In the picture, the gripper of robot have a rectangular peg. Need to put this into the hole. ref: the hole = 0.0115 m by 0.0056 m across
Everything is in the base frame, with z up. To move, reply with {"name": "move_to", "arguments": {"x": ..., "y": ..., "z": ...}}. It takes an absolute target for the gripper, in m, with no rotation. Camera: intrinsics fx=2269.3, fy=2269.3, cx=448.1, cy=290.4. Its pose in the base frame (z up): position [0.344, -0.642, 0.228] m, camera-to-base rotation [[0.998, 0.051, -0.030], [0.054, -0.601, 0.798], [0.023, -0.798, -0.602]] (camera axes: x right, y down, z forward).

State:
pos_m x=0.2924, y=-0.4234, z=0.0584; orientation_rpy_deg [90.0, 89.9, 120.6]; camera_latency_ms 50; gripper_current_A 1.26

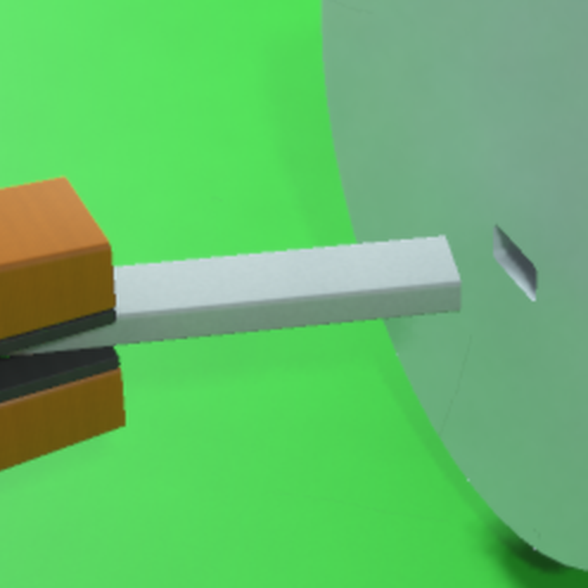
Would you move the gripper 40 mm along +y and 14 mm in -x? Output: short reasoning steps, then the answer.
Now at x=0.2924, y=-0.4234, z=0.0584
Move by x=-0.0140, y=0.0400, z=0.0000
x: 0.2924 - 0.0140 = 0.2784
y: -0.4234 + 0.0400 = -0.3834
z: 0.0584 + 0.0000 = 0.0584
Answer: {"name": "move_to", "arguments": {"x": 0.2784, "y": -0.3834, "z": 0.0584}}
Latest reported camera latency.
50 ms
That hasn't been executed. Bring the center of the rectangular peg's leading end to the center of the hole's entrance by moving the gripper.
{"name": "move_to", "arguments": {"x": 0.3002, "y": -0.4188, "z": 0.0572}}
